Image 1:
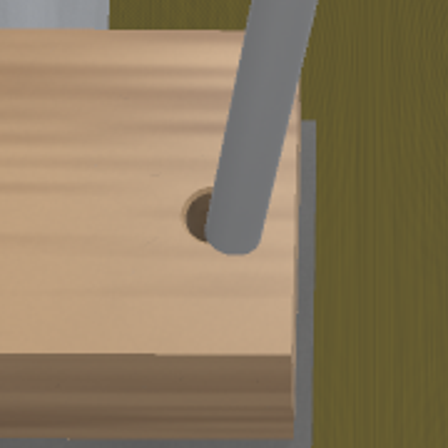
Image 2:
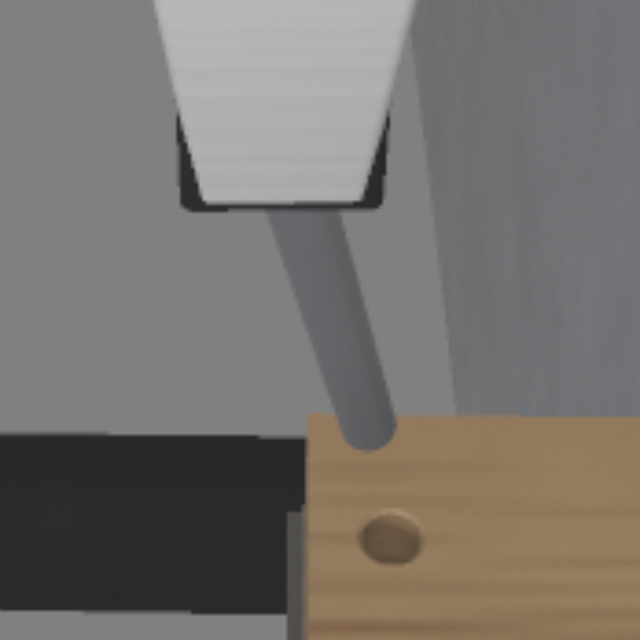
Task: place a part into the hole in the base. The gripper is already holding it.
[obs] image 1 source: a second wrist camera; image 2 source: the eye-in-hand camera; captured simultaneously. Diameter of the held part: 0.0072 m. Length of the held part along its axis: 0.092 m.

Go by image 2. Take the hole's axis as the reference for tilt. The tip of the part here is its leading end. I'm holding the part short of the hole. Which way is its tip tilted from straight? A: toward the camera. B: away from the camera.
B

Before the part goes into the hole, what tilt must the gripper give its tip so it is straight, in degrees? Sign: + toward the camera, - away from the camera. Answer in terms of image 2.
+13.8°

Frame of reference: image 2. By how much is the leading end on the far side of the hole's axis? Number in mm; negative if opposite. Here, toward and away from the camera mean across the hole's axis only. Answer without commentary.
8.9

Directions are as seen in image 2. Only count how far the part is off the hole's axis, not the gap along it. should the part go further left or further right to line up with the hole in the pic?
further right

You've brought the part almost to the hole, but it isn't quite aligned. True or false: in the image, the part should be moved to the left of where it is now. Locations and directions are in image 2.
False
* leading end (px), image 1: (233, 233)
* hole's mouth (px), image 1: (214, 215)
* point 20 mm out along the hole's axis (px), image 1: (206, 137)
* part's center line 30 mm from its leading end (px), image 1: (270, 62)
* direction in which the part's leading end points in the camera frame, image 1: [-0.20, 0.76, 0.61]
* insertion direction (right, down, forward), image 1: [-0.03, 0.62, 0.79]
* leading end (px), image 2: (368, 425)
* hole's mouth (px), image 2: (391, 536)
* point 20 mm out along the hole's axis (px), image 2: (401, 448)
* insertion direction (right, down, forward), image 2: [-0.03, 0.62, 0.79]
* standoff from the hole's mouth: 12.2 mm
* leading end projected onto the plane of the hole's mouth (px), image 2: (364, 478)
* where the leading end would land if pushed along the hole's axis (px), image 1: (236, 277)
